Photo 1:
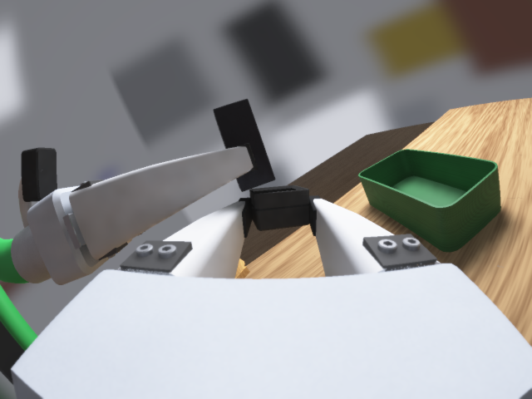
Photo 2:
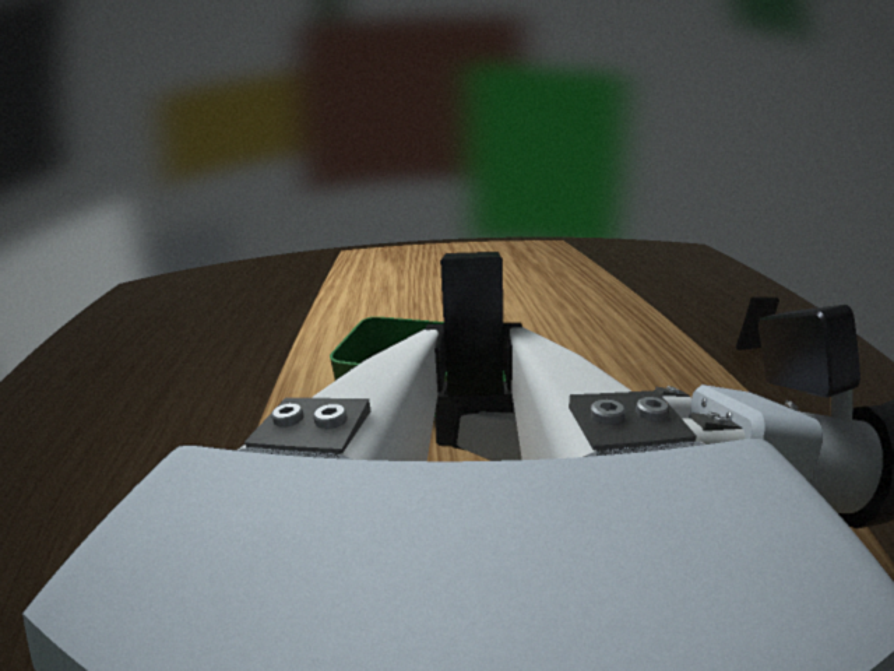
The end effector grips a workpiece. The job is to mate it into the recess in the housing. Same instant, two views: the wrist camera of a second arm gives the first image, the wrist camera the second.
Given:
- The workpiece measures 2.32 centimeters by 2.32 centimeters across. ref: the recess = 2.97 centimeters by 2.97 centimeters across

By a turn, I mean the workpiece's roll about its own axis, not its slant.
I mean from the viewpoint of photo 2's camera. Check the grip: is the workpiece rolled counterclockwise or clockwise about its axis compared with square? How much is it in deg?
0°

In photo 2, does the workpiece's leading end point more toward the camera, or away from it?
Away
